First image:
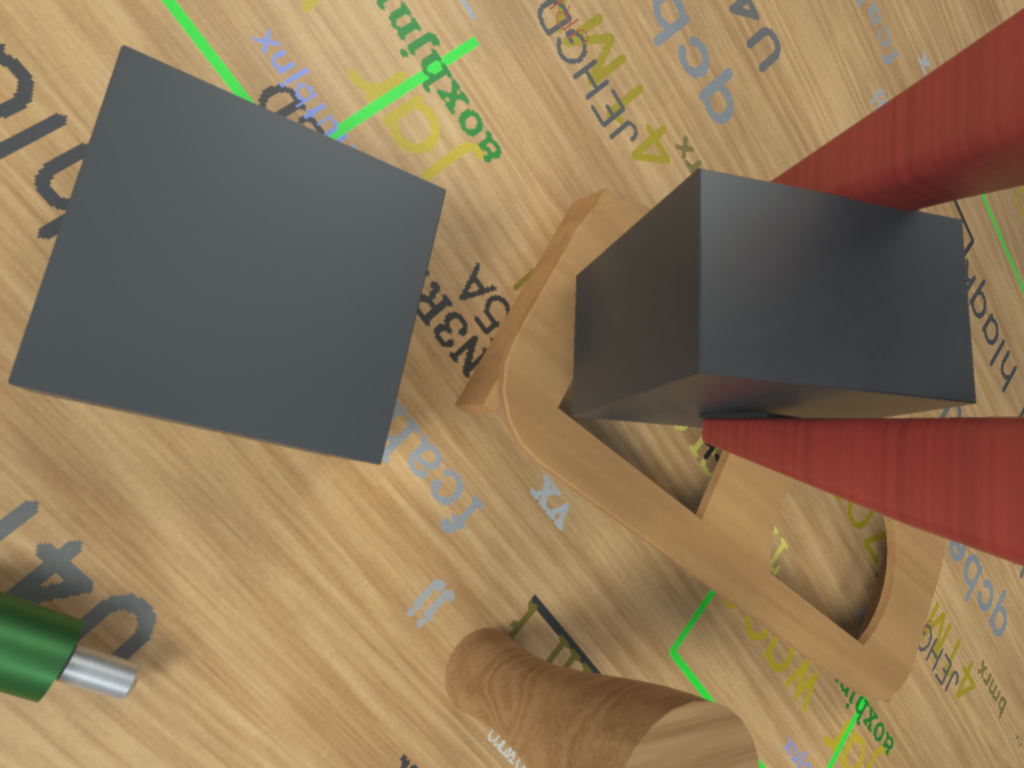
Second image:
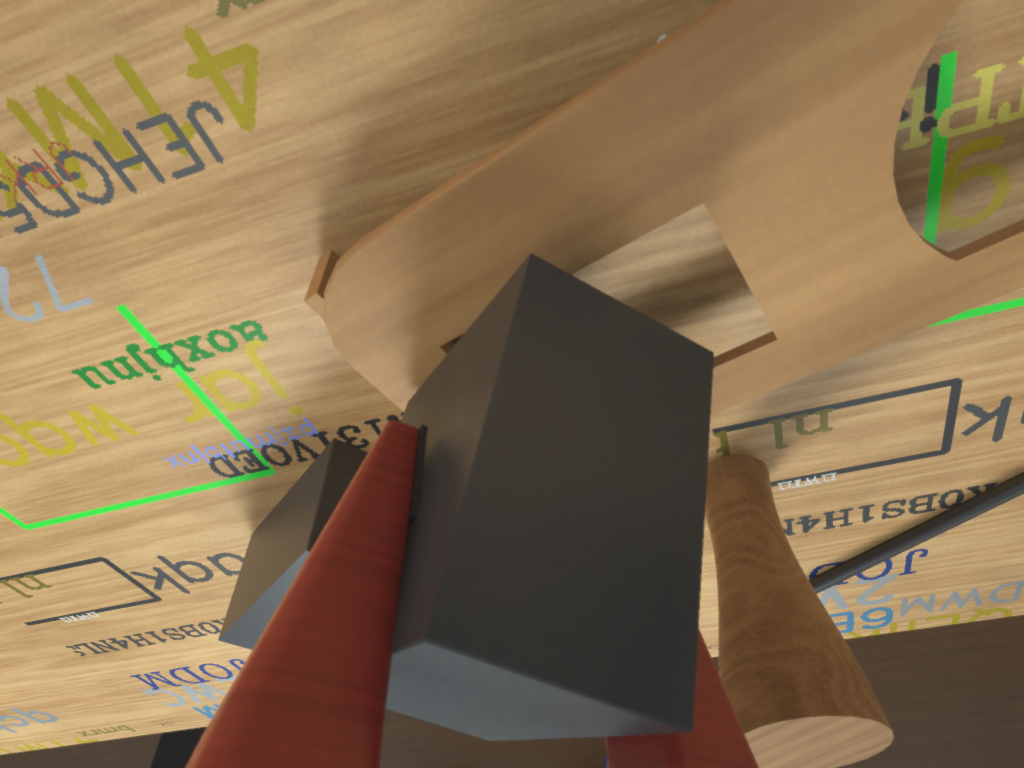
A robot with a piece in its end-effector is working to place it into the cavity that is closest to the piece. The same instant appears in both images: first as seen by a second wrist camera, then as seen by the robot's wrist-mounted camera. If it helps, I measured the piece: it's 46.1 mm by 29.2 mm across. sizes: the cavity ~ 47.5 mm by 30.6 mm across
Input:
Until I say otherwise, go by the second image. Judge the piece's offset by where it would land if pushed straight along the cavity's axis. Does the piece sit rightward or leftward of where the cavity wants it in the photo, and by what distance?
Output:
Leftward, 11.2 mm
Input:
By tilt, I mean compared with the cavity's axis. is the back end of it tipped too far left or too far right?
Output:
left
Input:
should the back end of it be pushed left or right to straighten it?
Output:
right
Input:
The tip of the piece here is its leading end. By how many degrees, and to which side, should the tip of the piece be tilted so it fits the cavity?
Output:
13° to the left
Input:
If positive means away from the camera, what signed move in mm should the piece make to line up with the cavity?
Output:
+1.9 mm
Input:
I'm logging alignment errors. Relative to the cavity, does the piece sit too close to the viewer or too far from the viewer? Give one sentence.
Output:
It sits too close to the viewer.
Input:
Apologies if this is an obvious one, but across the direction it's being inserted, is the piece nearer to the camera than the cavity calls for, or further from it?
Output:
nearer
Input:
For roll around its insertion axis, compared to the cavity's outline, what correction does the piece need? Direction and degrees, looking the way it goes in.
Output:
Clockwise 27°
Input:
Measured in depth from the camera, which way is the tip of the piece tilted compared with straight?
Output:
Toward the camera
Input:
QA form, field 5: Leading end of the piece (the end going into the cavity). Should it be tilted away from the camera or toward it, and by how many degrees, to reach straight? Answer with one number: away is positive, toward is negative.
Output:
9°
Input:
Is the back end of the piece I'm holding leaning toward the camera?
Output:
No.
